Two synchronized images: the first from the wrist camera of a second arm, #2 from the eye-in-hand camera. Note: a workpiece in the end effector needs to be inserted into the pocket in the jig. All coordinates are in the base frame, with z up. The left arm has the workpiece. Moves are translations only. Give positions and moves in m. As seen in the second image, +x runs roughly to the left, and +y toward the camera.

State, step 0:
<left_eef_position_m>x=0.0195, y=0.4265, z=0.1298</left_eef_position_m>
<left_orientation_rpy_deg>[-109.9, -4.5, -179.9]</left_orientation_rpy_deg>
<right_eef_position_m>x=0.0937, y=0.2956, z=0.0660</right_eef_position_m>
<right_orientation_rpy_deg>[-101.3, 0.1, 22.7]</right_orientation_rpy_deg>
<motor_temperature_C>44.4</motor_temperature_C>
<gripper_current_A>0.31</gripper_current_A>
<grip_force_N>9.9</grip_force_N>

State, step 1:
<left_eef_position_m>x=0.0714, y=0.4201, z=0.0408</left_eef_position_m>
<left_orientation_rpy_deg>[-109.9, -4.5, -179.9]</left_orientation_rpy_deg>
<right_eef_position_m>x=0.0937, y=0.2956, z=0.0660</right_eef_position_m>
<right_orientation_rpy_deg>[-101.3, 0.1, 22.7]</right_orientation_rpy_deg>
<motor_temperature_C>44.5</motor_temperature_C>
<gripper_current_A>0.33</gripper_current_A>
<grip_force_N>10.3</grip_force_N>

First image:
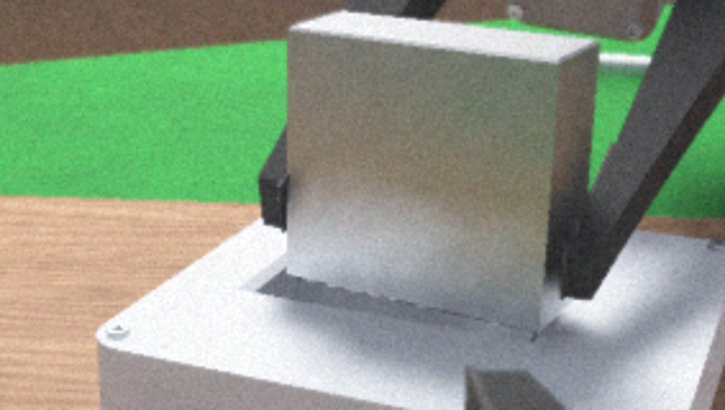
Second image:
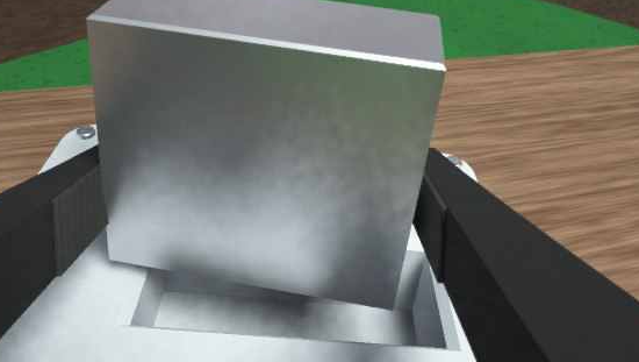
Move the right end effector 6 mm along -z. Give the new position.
x=0.0937, y=0.2956, z=0.0600
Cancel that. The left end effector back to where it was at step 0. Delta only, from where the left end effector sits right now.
x=-0.0519, y=0.0064, z=0.0890
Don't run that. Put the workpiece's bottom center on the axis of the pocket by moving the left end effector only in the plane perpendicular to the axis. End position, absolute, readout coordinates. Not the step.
x=0.0637, y=0.4245, z=0.0408
